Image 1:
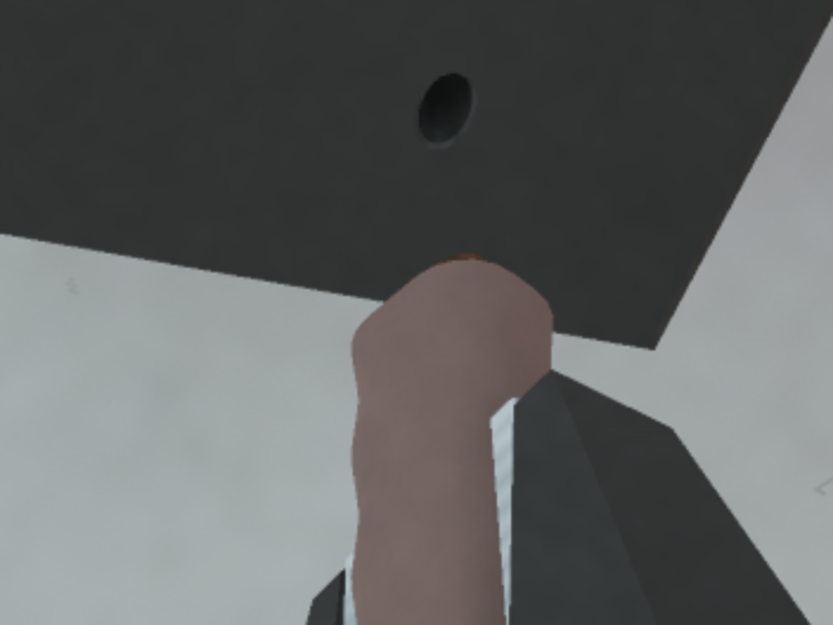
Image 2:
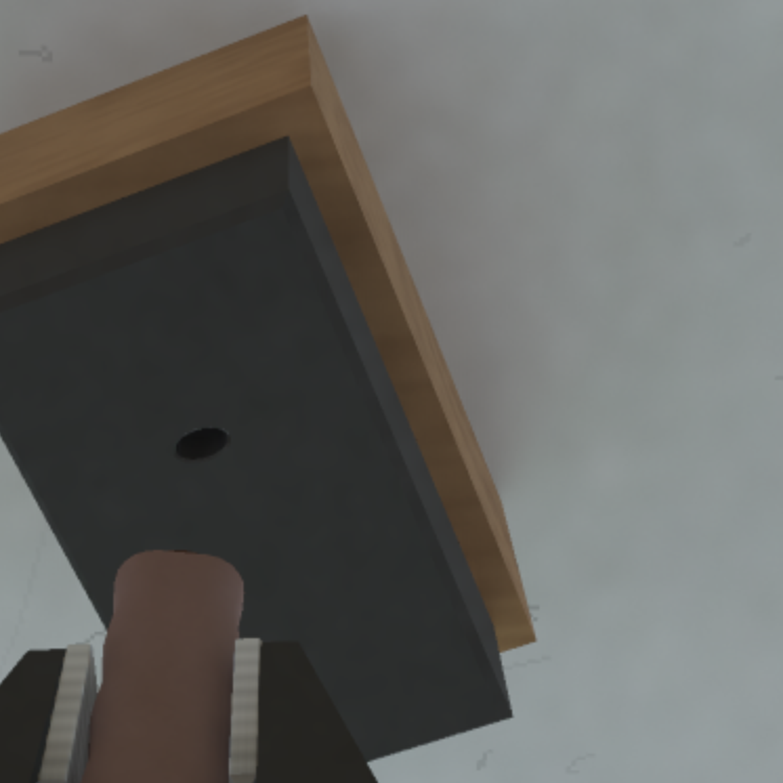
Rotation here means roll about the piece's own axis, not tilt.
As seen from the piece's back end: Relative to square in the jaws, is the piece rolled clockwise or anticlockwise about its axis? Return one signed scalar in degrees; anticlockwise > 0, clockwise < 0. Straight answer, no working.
-9

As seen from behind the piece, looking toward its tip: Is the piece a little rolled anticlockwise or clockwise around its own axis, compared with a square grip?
clockwise

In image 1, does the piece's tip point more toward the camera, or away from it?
away
